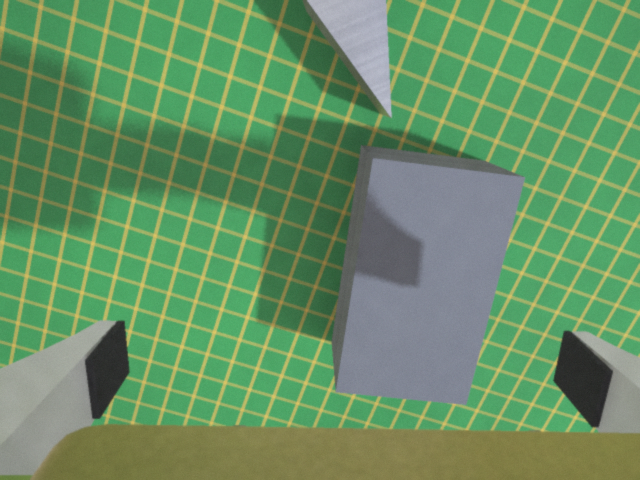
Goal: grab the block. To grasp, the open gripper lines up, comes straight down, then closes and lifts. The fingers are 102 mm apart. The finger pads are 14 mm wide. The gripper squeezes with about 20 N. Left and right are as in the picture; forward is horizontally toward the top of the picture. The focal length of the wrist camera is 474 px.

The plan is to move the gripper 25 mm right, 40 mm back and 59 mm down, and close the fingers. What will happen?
It's held firmly, and lifts cleanly.
